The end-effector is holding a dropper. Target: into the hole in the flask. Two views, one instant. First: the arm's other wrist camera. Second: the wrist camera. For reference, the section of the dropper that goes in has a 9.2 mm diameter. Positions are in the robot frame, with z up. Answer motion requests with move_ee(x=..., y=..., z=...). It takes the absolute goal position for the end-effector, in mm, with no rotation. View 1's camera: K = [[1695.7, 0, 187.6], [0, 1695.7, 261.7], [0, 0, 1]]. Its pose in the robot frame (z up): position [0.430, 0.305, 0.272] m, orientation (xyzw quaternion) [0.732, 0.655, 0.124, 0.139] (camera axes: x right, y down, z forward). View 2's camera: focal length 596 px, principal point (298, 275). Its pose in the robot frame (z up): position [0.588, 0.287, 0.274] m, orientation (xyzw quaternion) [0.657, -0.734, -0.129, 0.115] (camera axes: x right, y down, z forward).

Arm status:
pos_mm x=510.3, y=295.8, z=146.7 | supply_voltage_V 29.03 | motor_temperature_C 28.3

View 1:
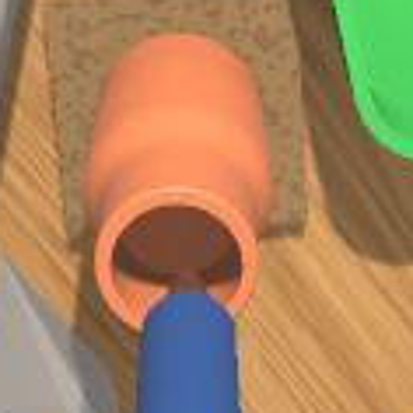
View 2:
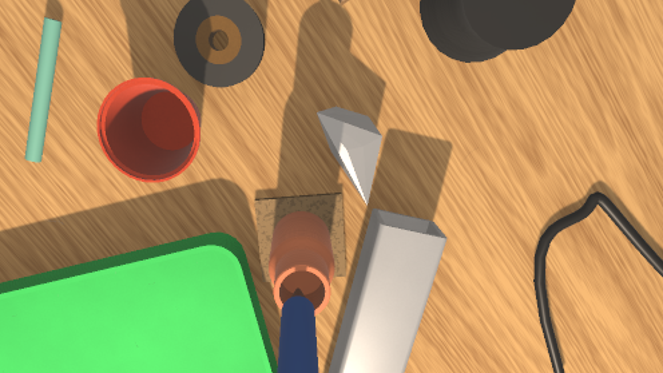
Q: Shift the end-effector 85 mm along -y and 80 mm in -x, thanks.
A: move_ee(x=430.3, y=210.8, z=146.7)
